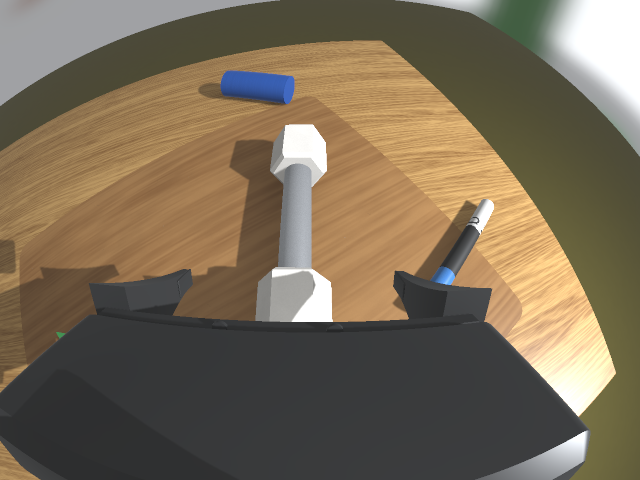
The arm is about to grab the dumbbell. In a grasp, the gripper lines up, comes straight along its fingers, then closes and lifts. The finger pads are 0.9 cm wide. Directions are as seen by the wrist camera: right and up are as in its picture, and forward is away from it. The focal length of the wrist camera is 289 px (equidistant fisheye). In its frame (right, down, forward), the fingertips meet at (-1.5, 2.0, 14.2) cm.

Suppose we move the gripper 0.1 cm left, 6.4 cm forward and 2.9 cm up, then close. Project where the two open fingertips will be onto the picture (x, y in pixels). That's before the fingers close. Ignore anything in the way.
(226, 226) and (370, 226)

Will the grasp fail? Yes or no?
Yes

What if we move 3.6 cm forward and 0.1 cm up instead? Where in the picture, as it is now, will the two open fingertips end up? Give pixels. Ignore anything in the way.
(215, 268) and (379, 269)

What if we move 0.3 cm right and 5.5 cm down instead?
(204, 372) and (393, 374)

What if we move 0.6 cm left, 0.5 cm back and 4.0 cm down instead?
(184, 350) and (381, 355)
